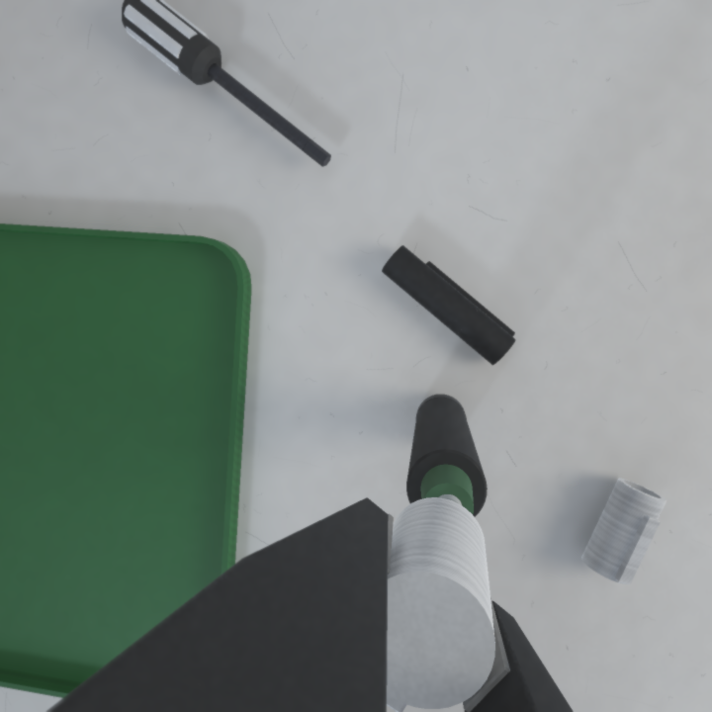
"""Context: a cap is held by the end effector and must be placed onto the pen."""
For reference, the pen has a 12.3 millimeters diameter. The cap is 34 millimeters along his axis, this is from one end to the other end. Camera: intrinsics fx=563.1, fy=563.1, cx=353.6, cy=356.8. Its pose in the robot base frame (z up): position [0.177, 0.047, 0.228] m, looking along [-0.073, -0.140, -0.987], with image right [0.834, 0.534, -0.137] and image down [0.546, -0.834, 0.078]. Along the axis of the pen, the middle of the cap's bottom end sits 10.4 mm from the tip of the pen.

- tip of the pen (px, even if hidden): [449, 522]
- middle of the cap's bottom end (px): [436, 543]
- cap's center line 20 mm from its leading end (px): [430, 590]
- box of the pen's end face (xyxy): [439, 513, 458, 531]
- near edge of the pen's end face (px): [448, 513]
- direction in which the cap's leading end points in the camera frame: [0.19, -0.03, 0.98]
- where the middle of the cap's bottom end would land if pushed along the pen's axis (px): [436, 522]
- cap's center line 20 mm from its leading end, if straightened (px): [437, 597]

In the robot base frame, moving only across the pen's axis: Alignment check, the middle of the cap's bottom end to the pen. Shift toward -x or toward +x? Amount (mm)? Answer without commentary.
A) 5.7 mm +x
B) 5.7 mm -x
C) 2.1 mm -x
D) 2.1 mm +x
D

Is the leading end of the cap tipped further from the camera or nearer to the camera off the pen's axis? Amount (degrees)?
3° further

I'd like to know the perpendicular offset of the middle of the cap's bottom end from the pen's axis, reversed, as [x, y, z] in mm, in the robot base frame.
[2.1, 1.5, 0.0]

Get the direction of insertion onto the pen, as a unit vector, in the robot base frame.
[0.00, 0.00, -1.00]

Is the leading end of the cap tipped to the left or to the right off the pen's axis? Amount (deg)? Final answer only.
3° right

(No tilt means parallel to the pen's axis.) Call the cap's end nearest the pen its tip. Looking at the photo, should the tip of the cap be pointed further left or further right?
It should be pointed further left.
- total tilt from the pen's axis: 4°
